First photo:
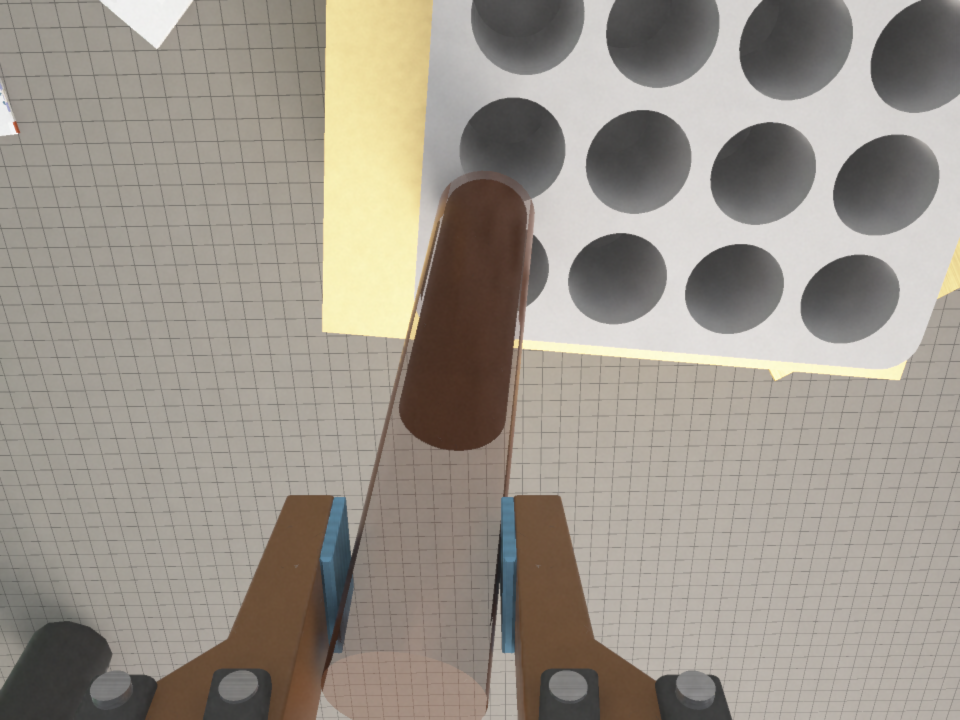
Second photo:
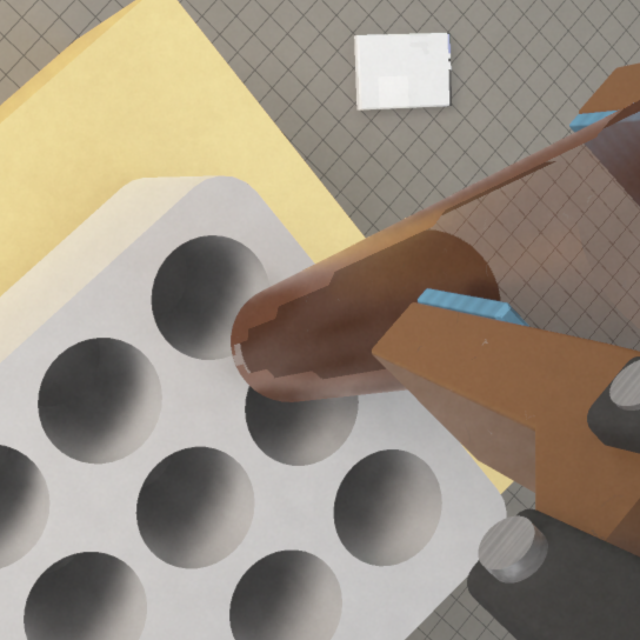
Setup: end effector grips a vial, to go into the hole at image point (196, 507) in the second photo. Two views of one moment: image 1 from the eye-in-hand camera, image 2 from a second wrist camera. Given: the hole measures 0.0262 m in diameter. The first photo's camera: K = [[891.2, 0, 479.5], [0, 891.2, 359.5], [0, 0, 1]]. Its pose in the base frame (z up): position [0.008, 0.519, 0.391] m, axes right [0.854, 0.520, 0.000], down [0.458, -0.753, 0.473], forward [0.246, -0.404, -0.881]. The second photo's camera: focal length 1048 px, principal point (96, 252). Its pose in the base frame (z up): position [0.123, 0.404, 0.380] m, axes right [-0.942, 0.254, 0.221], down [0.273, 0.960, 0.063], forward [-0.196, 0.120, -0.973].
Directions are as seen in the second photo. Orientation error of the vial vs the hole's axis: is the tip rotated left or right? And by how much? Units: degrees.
right, 6°
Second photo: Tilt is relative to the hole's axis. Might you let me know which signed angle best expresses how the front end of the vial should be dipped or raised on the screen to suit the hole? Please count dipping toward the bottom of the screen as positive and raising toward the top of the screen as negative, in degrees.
-13°
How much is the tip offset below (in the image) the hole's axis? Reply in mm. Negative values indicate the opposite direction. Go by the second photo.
-34.9
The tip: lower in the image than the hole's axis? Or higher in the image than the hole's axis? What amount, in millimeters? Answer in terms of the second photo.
higher, 34.9 mm
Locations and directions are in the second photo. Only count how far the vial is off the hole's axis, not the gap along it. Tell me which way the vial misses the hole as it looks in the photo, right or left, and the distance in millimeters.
Right, 18.0 millimeters
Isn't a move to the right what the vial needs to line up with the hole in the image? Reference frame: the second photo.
No
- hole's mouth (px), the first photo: (638, 163)
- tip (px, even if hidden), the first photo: (486, 211)
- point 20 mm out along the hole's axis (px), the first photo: (652, 187)
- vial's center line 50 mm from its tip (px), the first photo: (464, 341)
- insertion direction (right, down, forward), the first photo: [0.00, -0.47, 0.88]
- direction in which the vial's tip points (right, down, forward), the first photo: [0.10, -0.66, 0.74]
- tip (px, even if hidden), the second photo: (286, 343)
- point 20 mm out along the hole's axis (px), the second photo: (228, 539)
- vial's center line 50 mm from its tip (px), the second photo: (375, 317)
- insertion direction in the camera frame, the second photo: [-0.22, -0.06, 0.97]
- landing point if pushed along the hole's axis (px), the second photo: (278, 340)
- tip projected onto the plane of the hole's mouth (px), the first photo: (486, 206)
